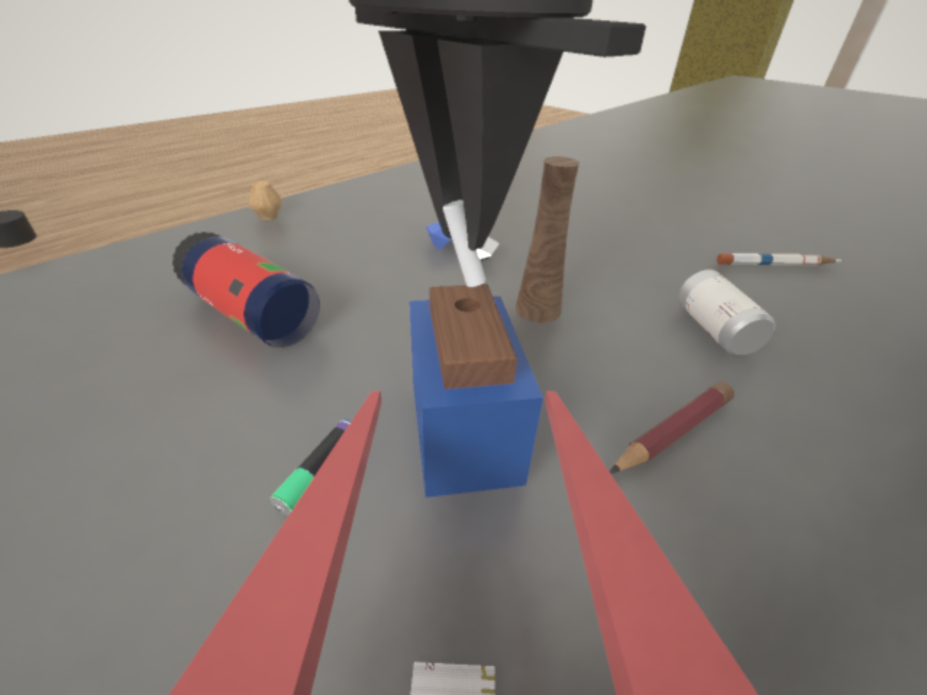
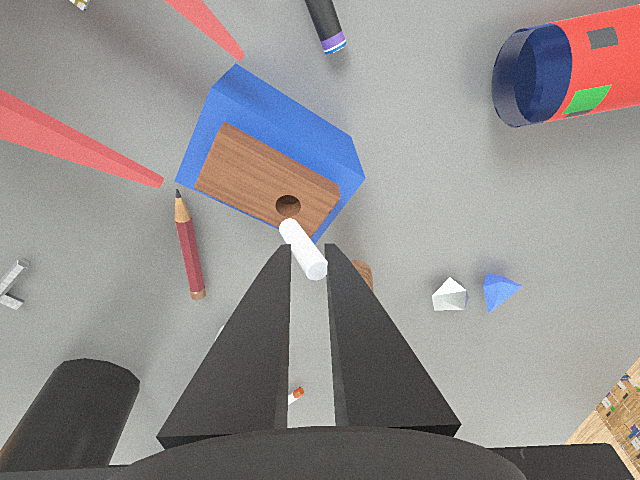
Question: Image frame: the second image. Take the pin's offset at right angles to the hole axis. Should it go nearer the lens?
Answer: Yes

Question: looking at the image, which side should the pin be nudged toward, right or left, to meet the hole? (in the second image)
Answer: left

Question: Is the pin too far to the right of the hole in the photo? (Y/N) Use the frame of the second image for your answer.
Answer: Y

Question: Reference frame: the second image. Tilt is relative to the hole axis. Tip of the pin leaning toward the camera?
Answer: No

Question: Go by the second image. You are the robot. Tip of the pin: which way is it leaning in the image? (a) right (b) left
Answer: b

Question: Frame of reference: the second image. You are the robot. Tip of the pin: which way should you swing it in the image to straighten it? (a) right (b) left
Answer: a
